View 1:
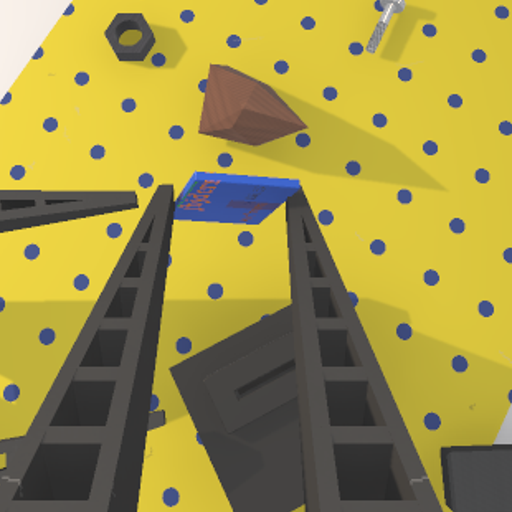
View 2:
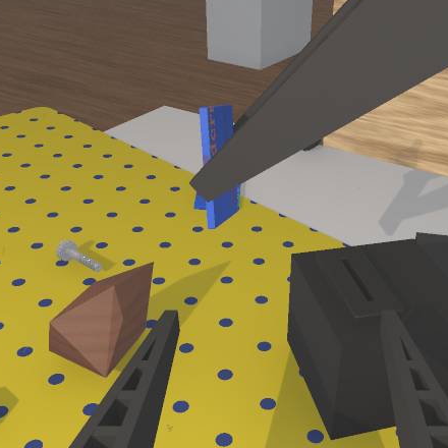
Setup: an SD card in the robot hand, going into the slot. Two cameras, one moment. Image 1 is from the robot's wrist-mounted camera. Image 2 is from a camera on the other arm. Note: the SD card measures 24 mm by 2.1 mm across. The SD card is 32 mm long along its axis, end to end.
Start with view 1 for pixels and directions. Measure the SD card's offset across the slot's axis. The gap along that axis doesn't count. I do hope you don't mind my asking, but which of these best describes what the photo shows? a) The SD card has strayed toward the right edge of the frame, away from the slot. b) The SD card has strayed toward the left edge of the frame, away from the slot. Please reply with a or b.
b
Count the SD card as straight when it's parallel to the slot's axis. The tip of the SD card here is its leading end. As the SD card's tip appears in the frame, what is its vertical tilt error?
Tip tilted down
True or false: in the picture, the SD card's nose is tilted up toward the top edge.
False
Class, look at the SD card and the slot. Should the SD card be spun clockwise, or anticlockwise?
anticlockwise
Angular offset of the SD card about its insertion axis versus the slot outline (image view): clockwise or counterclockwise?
clockwise
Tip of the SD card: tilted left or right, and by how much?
Left by 16.5°
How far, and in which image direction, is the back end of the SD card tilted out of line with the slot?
16.5° to the right
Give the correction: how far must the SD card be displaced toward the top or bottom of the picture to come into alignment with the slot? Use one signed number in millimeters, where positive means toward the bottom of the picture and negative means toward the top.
+40.0 mm
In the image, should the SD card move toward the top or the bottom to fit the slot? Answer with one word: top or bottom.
bottom
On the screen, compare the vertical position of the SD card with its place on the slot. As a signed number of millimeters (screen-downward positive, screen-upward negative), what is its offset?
-40.0 mm
